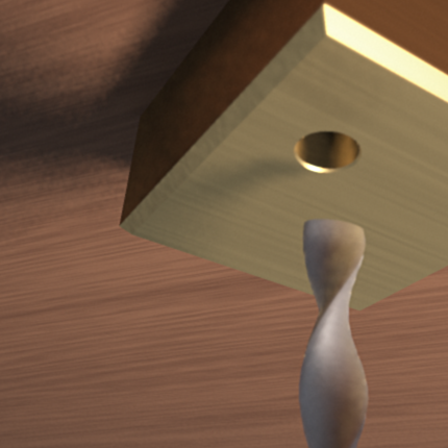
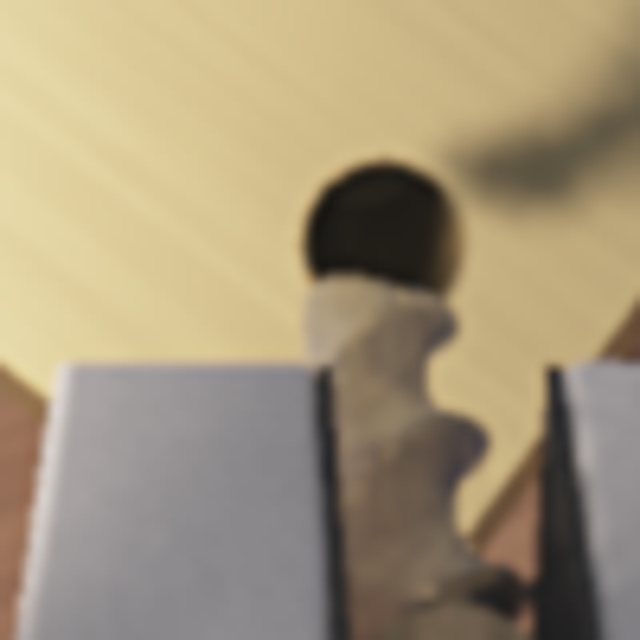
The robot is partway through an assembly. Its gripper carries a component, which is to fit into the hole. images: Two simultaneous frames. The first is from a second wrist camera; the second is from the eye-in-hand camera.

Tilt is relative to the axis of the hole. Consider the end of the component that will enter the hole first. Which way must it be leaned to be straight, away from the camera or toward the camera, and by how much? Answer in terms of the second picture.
Toward the camera, 2°
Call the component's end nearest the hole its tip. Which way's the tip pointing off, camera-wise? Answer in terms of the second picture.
Away from the camera.
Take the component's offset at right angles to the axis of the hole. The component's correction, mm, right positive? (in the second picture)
1.1 mm
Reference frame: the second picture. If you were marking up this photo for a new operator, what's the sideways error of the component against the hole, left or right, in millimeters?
Left, 1.1 mm
